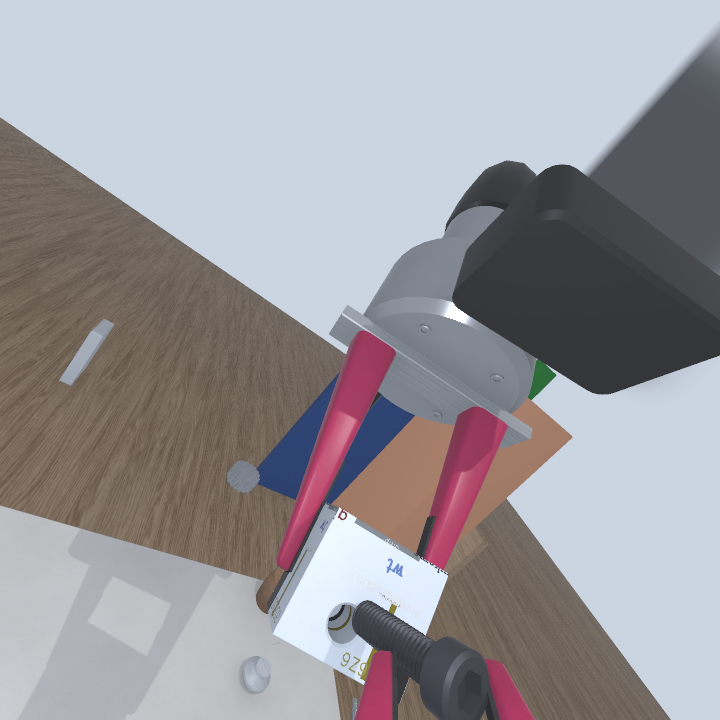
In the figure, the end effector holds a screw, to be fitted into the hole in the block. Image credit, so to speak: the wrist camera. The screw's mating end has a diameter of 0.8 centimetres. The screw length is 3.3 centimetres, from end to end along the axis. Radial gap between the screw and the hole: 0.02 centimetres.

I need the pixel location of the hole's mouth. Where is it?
(344, 624)

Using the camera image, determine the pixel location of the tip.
(364, 617)

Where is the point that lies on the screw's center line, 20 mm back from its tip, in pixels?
(419, 656)

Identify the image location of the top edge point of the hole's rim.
(345, 605)

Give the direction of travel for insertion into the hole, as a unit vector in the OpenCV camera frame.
[-0.28, 0.27, 0.92]

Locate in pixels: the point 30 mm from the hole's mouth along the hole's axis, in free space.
(387, 688)

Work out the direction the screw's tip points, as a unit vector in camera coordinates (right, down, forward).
[-0.55, 0.15, 0.82]

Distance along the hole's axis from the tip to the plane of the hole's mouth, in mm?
1 mm

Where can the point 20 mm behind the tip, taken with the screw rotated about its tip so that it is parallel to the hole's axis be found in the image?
(393, 652)

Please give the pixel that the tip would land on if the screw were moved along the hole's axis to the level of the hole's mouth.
(362, 615)

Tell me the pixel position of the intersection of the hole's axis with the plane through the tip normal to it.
(346, 627)

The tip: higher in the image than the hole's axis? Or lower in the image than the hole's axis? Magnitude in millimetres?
higher, 2 mm

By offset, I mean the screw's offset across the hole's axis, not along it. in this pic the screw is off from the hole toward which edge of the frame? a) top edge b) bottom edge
a

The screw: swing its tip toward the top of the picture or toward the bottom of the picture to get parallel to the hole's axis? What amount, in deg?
down, 4.9°

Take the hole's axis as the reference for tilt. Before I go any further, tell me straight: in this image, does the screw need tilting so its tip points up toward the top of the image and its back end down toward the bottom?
No

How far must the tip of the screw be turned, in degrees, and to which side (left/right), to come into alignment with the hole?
17.2 degrees, right

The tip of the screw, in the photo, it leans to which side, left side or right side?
left
